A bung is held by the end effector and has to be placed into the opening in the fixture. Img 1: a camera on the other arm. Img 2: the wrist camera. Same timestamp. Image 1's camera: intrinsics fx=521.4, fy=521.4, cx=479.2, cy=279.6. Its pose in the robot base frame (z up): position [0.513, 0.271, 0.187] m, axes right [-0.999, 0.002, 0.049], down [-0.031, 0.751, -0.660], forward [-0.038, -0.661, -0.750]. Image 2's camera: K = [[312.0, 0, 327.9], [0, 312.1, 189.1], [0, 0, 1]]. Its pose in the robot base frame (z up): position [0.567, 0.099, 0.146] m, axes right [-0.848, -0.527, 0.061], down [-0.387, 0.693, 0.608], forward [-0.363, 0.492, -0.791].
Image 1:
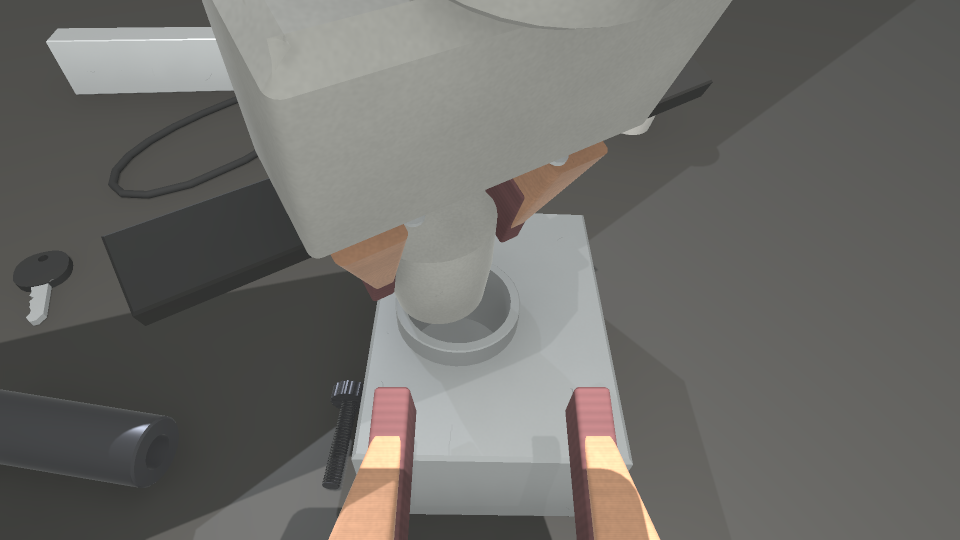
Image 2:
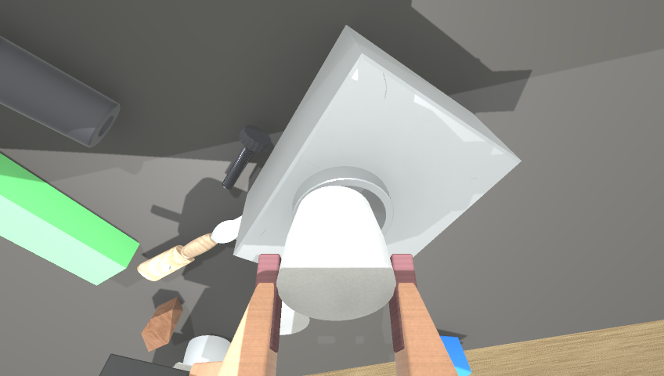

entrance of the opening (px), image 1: (458, 299)
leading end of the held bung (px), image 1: (440, 288)
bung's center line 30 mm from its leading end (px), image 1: (433, 220)
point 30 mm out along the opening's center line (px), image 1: (460, 231)
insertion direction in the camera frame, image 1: [-0.05, 0.66, 0.75]
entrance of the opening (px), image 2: (343, 220)
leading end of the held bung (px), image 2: (334, 215)
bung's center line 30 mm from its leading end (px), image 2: (335, 282)
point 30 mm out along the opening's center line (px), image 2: (352, 284)
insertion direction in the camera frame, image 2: [-0.06, -0.61, 0.79]
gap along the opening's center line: 3 mm
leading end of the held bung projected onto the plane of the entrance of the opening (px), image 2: (333, 210)
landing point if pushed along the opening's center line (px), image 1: (440, 293)
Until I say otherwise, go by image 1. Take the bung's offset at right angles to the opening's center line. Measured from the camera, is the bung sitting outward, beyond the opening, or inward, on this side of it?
Outward
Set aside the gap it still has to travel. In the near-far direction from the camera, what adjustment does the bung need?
Move it nearer the camera.
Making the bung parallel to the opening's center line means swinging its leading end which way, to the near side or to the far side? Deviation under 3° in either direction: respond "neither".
neither
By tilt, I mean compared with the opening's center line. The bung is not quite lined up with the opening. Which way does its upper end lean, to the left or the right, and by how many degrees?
To the left, 3°
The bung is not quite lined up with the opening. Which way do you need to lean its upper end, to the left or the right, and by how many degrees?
To the right, 3°
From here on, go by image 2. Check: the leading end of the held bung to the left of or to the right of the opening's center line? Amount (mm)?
left, 3 mm
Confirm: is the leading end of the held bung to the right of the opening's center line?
no
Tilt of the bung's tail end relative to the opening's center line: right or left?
left
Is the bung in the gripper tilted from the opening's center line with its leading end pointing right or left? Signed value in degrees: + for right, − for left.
3
